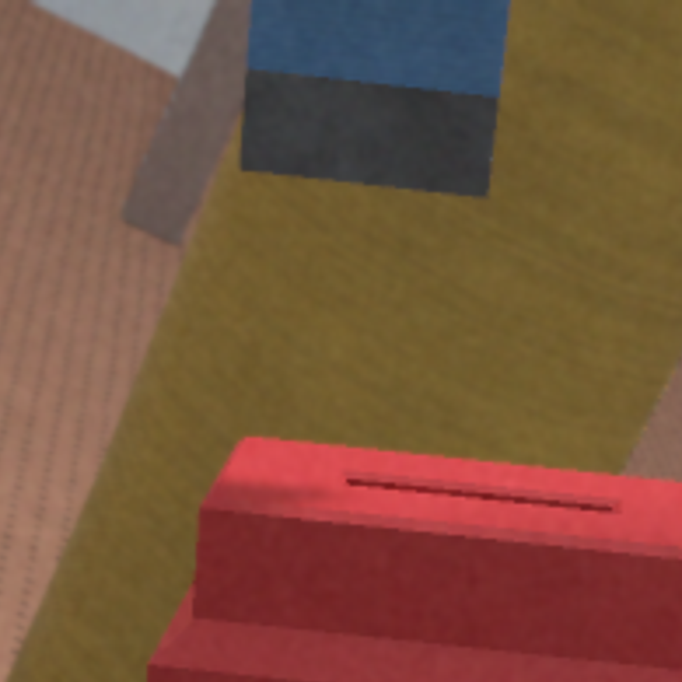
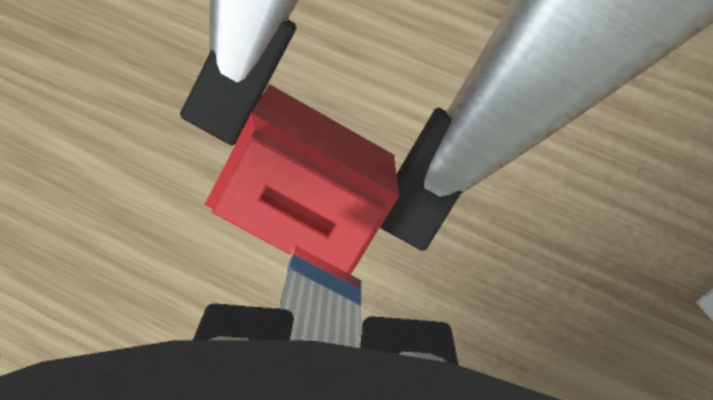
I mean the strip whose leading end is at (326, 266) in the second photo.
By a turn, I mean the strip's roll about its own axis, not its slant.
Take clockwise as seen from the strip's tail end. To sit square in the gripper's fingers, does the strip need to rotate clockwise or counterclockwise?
Counterclockwise
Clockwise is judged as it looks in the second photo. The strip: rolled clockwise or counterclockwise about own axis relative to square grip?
Clockwise
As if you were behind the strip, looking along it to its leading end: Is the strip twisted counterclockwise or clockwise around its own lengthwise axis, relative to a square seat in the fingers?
Clockwise
